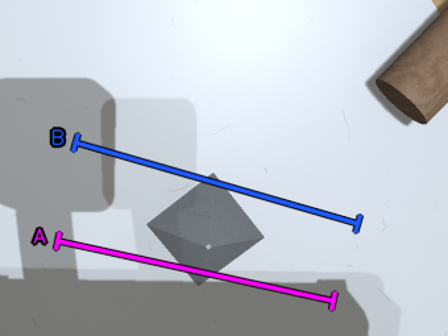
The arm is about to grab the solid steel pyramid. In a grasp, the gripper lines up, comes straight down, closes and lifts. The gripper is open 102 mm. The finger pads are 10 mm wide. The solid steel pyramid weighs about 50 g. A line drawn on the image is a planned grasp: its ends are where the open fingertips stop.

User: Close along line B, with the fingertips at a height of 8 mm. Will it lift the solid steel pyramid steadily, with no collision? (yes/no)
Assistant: no
